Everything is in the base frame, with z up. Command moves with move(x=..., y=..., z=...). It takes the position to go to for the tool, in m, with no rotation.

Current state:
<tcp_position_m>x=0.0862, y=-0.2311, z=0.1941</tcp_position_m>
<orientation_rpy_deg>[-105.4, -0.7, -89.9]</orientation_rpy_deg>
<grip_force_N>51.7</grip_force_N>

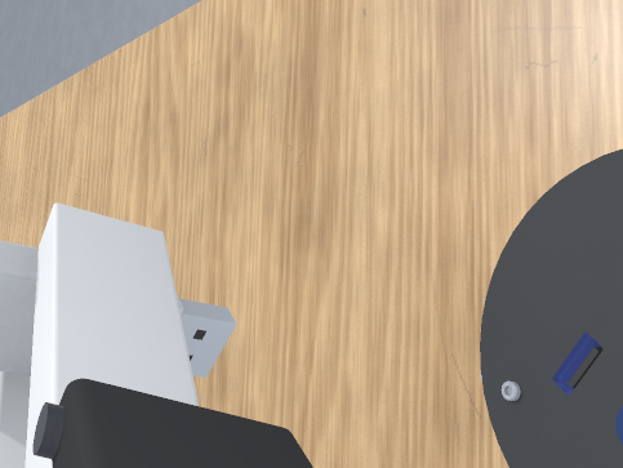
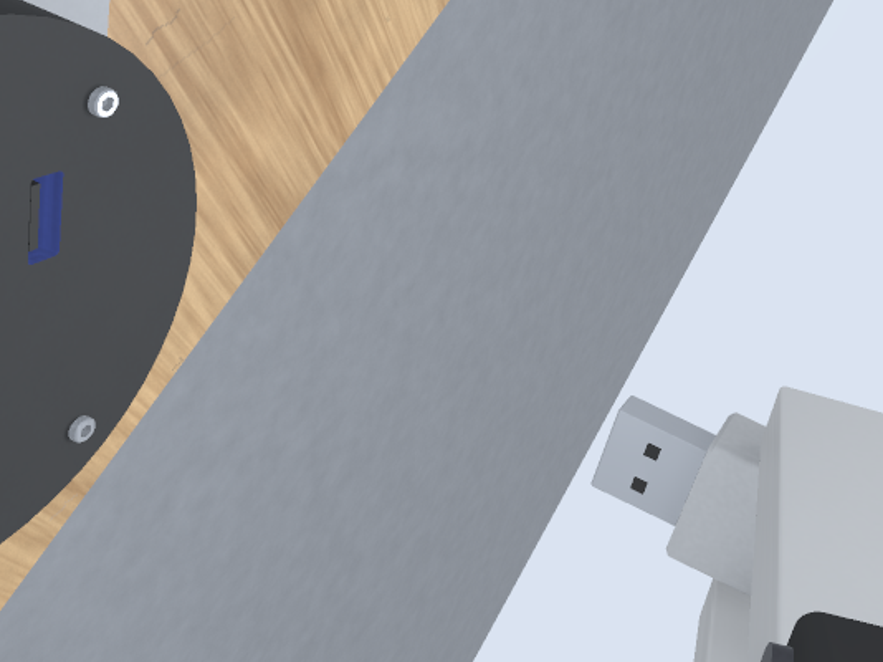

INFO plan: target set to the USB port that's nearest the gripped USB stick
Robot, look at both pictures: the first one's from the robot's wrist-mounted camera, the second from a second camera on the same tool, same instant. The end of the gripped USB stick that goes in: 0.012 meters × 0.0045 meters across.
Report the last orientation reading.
[-105.4, -0.7, -89.9]
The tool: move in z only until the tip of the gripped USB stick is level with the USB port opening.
move(x=0.0862, y=-0.2311, z=0.1132)
